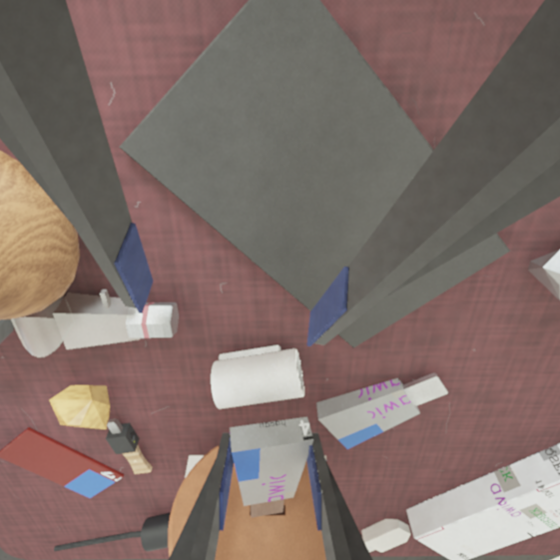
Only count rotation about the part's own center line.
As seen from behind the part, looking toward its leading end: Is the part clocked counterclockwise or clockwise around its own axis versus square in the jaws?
Counterclockwise
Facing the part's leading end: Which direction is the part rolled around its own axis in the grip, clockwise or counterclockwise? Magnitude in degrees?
Clockwise, 10°
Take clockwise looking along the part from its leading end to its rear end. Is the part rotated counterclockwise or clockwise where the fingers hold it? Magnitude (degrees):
Clockwise, 10°
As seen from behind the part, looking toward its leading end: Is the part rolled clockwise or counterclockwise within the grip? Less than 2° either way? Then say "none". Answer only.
Counterclockwise
